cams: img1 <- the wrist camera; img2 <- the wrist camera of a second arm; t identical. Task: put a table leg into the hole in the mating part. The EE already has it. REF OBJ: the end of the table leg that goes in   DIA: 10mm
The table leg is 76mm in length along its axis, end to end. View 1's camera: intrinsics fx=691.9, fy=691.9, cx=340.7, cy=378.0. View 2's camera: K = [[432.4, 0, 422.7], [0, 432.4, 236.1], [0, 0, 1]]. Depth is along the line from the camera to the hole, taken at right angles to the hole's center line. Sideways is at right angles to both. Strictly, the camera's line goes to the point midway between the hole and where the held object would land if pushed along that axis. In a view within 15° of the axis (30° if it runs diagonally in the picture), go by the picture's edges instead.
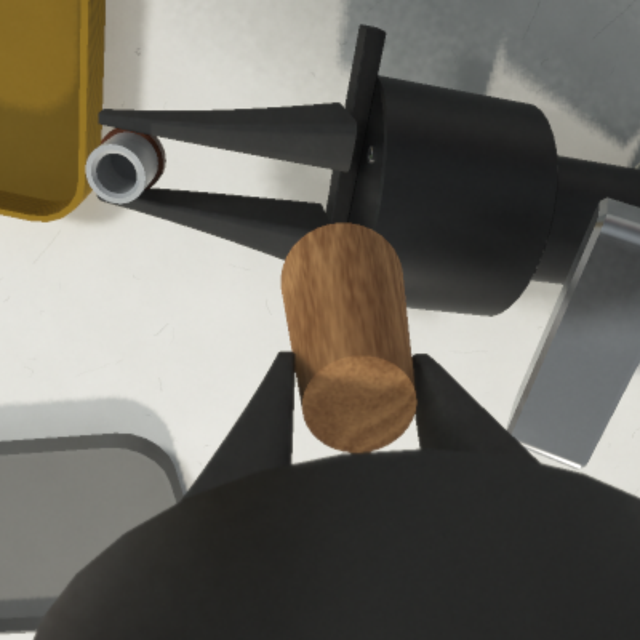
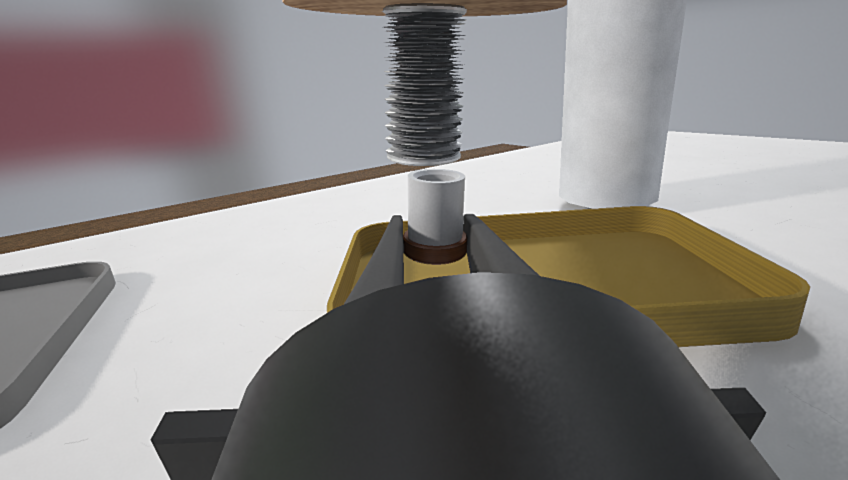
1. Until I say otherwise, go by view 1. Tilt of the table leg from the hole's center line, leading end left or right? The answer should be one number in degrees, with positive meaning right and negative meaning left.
-1
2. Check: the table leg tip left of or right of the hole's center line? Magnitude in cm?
right, 6.50 cm
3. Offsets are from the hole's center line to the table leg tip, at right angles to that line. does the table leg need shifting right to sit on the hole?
no
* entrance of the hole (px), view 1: (115,174)
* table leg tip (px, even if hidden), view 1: (338,259)
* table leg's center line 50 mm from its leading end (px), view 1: (350,340)
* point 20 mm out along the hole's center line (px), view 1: (96,192)
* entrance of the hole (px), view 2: (436,175)
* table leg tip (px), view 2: (423,157)
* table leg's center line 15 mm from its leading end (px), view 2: (424,30)
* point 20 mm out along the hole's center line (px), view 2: (437,102)
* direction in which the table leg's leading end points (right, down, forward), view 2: [-0.01, 0.92, 0.39]
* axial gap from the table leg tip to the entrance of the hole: 1.87 cm
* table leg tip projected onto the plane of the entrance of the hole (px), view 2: (422,284)
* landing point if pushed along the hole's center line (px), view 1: (336,237)
